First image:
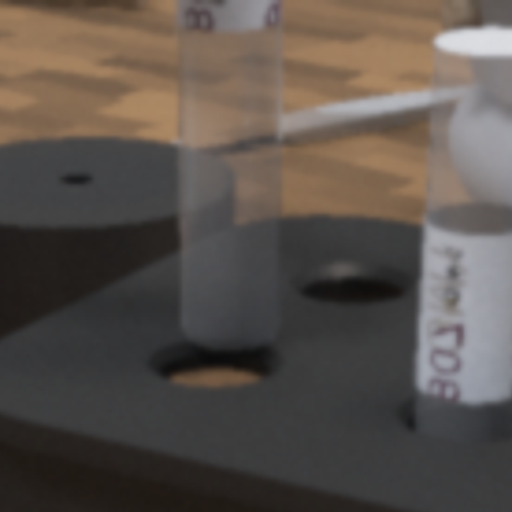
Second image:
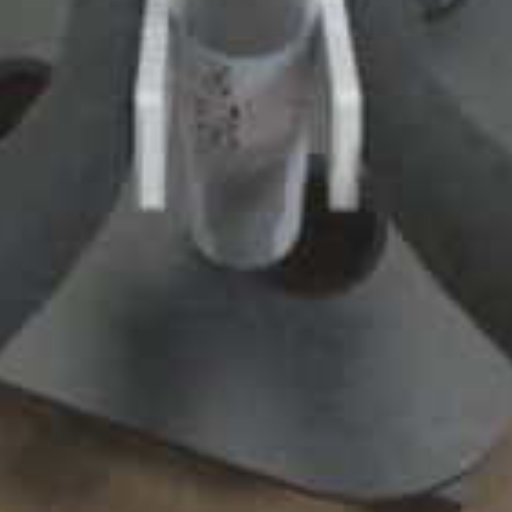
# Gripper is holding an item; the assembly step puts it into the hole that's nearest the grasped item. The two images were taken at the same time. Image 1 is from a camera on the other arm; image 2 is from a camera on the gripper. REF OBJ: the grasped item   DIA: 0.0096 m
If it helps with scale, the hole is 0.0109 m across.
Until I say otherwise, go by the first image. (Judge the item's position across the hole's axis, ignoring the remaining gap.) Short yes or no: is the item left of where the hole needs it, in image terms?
No

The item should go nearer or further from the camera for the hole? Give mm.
Nearer, 5.4 mm.

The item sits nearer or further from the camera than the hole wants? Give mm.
Further, 5.4 mm.

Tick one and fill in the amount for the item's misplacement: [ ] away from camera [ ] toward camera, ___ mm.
Away from camera, 5.4 mm
